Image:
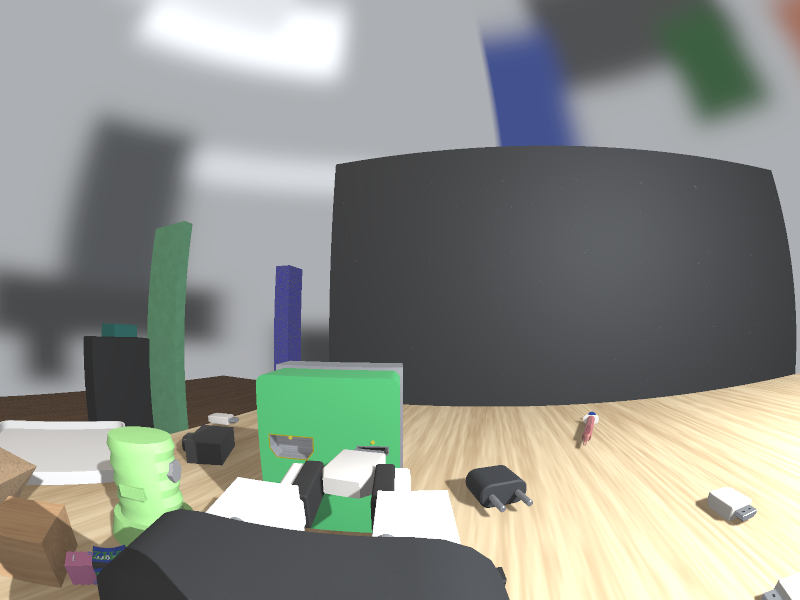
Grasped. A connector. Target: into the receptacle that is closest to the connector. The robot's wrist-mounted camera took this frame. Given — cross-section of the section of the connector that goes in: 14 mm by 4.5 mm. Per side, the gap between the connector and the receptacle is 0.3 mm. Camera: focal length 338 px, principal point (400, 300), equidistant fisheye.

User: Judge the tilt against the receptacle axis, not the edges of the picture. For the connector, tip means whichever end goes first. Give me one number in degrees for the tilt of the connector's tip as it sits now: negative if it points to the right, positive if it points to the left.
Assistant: -11°
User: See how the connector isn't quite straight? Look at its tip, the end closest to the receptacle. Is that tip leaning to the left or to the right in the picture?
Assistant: Right
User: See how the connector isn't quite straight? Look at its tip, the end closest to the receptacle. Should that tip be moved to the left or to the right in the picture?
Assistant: Left
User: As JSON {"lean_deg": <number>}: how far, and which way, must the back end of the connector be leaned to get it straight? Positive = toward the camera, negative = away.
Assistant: {"lean_deg": 4}
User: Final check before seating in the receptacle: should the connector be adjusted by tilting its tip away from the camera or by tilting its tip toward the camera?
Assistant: It should be adjusted by tilting its tip 4° away from the camera.
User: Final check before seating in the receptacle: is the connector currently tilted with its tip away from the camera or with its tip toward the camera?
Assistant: It is tilted with its tip 4° toward the camera.
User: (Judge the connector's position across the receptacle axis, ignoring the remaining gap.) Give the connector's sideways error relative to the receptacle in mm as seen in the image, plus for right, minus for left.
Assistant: -1.2 mm
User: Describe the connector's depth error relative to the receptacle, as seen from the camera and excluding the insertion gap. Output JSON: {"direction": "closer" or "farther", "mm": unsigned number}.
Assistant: {"direction": "closer", "mm": 1.8}
